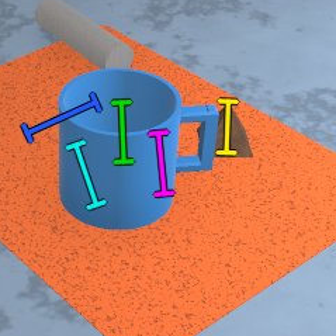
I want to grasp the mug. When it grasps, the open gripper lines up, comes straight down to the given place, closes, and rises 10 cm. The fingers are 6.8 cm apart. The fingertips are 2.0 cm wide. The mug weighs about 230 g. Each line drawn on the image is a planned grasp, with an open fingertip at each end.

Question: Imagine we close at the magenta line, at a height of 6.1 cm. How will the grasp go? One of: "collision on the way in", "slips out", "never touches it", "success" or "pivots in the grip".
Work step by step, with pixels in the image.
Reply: Open fingertips: (164, 193) and (158, 133)
Way in: clear.
The fingers overlap it by 2.3 cm from their tips.
Width at the pads: 1.3 cm
Once gripped, the pads press on it about 5° from head-on.
Weight: about 230 g
Center of mass: (125, 155), 3.7 cm horizontally from the middle of where it's gripped
The pads can hold that.
Answer: success
